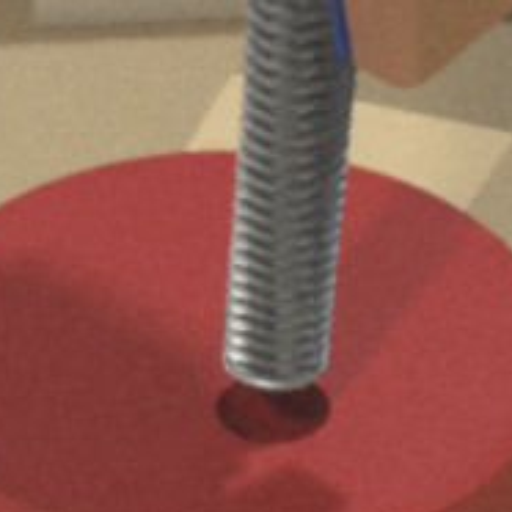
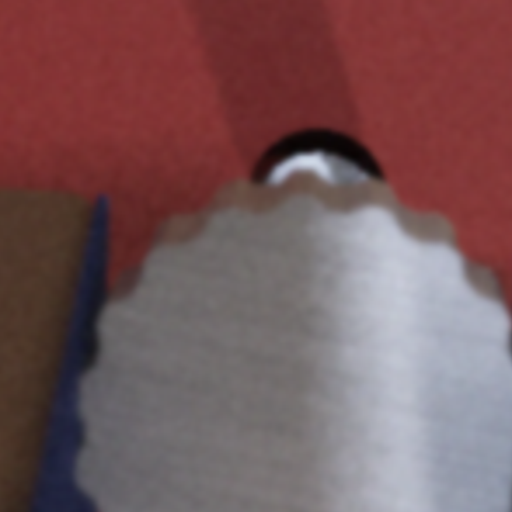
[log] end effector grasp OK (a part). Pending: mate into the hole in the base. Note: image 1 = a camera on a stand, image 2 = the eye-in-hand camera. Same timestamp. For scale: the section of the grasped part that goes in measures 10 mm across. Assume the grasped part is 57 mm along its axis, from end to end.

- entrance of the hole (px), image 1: [273, 407]
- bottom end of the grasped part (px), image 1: [273, 363]
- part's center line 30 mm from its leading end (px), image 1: [300, 64]
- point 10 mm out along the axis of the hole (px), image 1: [273, 321]
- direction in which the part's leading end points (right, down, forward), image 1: [-0.03, 0.77, 0.64]
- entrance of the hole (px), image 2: [317, 197]
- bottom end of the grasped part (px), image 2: [317, 218]
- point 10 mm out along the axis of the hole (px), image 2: [316, 237]
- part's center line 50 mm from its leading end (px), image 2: [307, 398]
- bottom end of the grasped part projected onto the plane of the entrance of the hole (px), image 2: [318, 197]
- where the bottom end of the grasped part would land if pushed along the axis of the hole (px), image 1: [273, 408]
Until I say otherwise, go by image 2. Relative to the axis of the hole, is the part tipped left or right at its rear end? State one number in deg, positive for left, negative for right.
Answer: 0
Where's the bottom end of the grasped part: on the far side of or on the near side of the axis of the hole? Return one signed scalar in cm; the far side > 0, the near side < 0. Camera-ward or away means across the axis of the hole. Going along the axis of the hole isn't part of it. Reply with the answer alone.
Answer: 0.00
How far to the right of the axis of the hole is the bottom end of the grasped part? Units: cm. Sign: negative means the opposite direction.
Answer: 0.01
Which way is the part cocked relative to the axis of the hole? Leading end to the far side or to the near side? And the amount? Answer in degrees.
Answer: far side, 6°
